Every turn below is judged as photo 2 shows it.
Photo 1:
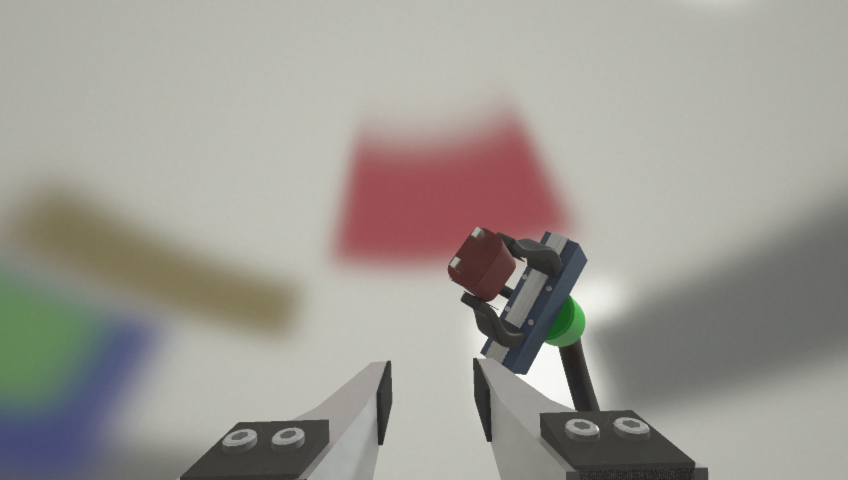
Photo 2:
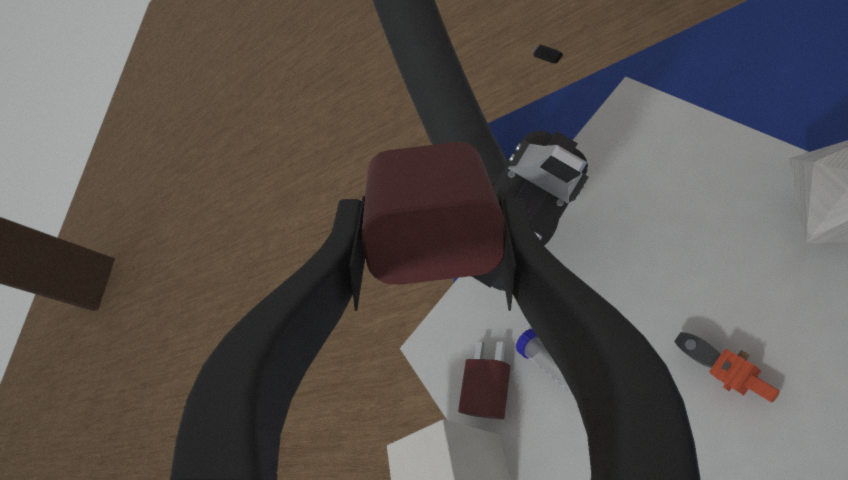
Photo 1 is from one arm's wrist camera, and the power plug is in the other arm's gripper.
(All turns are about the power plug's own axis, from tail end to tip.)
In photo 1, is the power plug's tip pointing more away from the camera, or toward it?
toward

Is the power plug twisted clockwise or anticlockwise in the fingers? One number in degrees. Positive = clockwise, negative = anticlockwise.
-5.3

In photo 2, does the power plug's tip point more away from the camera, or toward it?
away
